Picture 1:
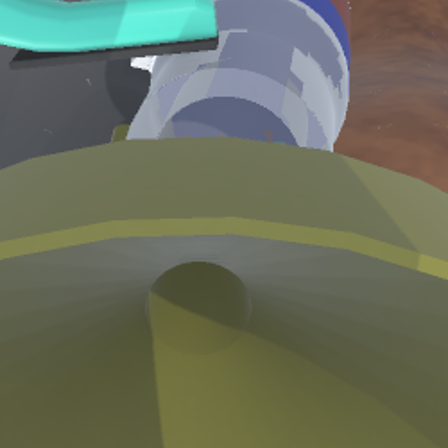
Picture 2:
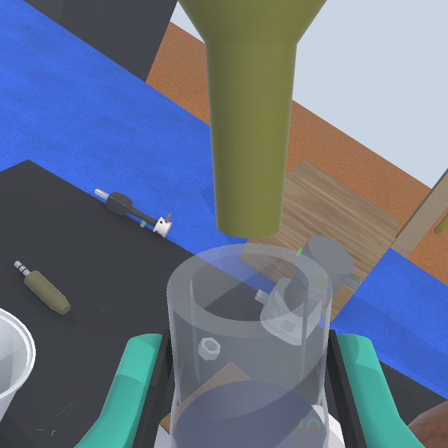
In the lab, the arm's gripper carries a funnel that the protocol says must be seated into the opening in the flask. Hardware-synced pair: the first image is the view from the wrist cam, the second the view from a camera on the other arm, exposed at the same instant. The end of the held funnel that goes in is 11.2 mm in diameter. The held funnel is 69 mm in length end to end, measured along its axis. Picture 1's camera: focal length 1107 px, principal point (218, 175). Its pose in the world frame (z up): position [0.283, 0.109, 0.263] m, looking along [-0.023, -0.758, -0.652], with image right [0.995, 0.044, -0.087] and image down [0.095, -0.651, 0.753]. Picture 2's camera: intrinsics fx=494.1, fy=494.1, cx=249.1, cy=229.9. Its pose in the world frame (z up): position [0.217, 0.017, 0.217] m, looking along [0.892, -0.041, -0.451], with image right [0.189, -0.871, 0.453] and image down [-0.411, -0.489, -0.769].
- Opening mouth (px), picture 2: (249, 283)
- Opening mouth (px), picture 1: (226, 169)
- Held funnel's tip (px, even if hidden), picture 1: (199, 205)
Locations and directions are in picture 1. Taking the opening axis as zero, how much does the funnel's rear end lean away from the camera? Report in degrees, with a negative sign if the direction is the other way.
-2.1
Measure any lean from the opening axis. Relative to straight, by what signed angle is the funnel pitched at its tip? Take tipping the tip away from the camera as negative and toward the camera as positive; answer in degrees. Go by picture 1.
-2.1°
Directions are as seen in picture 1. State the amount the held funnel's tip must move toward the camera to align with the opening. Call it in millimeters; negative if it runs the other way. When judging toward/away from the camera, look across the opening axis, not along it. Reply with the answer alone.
0.6
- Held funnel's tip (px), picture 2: (248, 226)
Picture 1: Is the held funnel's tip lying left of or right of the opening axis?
Left
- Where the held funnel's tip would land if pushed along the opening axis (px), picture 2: (248, 290)
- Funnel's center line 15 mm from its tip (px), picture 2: (250, 115)
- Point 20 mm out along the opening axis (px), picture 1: (205, 240)
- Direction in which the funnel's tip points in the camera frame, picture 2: [-0.01, 0.94, 0.35]
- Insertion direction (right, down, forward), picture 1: [0.11, -0.37, 0.92]
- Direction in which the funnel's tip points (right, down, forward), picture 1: [-0.01, -0.37, 0.93]
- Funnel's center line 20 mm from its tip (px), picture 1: (198, 290)
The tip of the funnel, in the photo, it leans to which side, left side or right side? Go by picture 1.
left
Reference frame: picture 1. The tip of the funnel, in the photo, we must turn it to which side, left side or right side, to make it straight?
right
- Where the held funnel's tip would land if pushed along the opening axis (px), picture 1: (210, 168)
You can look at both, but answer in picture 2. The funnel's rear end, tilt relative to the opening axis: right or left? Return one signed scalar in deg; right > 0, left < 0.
0.7
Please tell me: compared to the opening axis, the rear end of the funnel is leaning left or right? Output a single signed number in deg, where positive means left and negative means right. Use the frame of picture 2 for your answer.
-0.7
